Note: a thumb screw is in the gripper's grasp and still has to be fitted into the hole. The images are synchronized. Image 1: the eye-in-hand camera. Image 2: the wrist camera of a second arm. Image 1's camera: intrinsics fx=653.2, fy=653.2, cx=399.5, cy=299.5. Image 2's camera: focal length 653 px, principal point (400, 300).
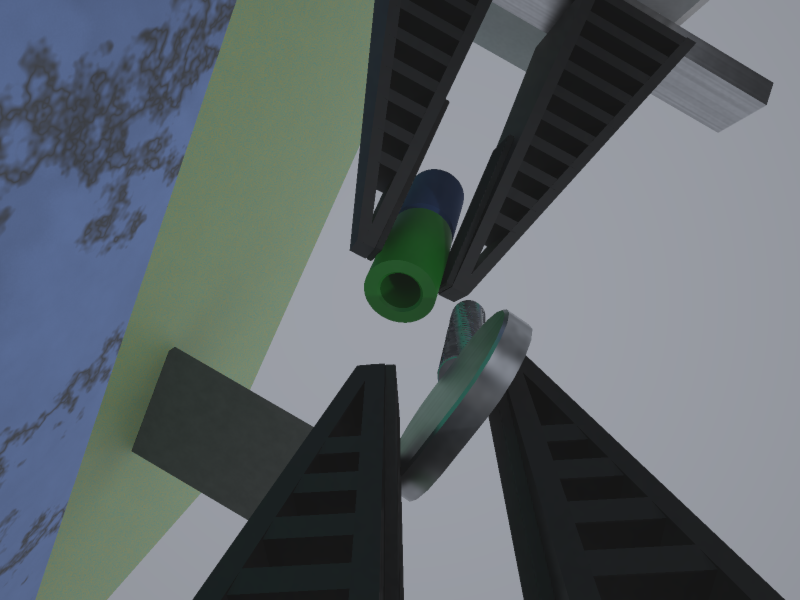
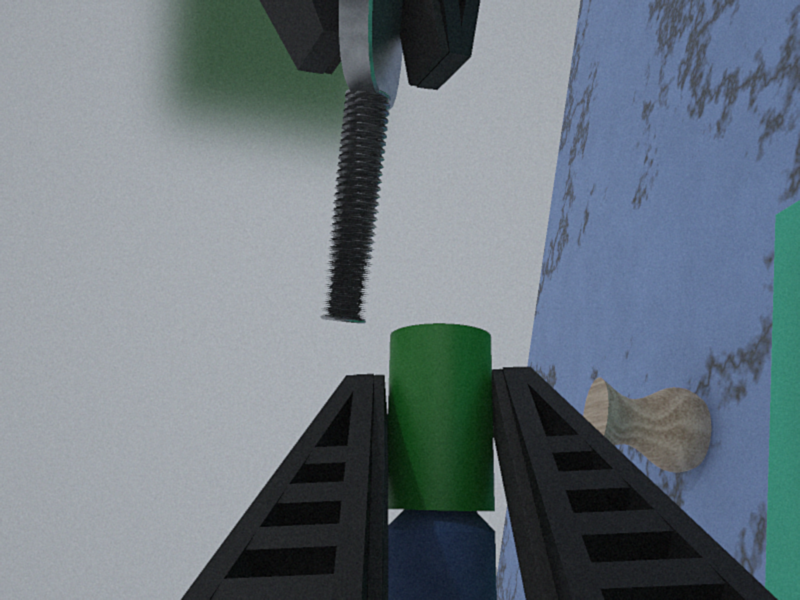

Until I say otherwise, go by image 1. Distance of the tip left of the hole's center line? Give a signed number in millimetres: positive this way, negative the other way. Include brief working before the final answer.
Tip at (468, 315), hole at (399, 292)
Gap along the axis ≈ 0.8 mm
Pushed straight in, it lands at (469, 312)
Its miss has a component of 72.2 px right
Scale that way ≈ 6.81 px/mm
Offset = 72.2 / 6.81 = 10.6 mm
So: -10.6
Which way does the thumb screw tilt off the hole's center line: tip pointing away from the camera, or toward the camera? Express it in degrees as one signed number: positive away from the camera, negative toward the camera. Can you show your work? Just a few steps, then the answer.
Tip at (468, 315)
30 mm back along its center line: (455, 399)
If it were straight, that would be at (437, 470)
The difference has a component of 63.2 px toward the camera
At about 6.88 px/mm, that's 63.2 / 6.88 = 9.2 mm
Its back end leans asin(9.2 / 30) = 18° that way, so its tip points away from the camera
So: 18
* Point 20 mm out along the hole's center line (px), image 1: (367, 378)
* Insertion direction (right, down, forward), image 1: [0.20, -0.54, 0.82]
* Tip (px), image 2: (343, 321)
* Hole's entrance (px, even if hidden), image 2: (440, 336)
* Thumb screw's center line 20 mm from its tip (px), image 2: (364, 132)
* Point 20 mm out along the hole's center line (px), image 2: (440, 171)
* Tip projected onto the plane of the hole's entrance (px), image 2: (342, 329)
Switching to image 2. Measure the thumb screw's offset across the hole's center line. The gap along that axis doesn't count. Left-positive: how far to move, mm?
-10.4 mm
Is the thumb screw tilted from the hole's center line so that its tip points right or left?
Left
